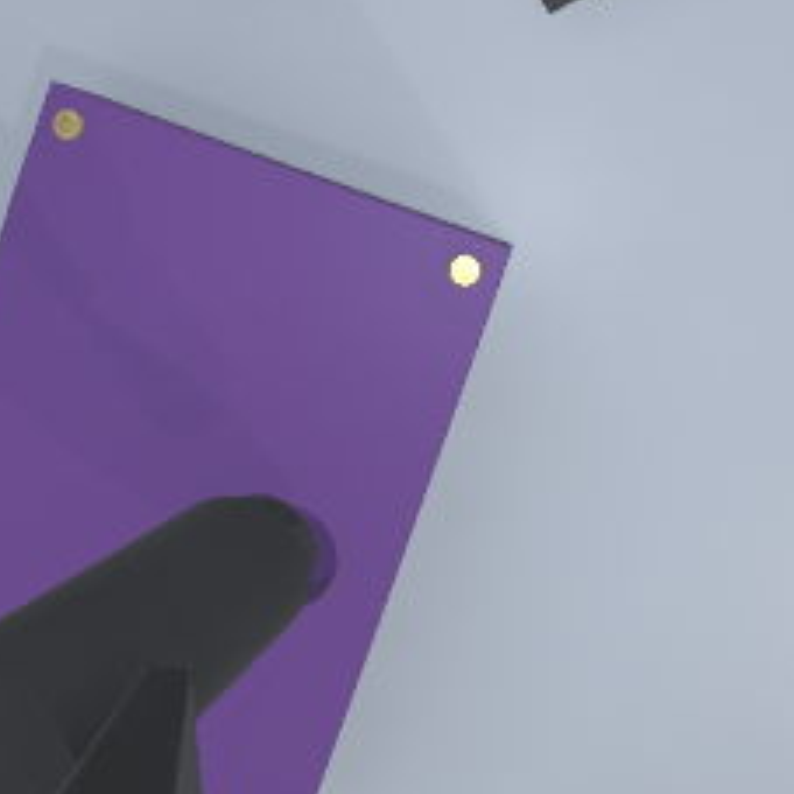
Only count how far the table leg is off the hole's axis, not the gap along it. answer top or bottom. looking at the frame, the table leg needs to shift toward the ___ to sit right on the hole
bottom
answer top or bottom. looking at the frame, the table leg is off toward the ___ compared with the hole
top
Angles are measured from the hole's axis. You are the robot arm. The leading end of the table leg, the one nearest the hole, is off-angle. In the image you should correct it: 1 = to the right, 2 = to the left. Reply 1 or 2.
2
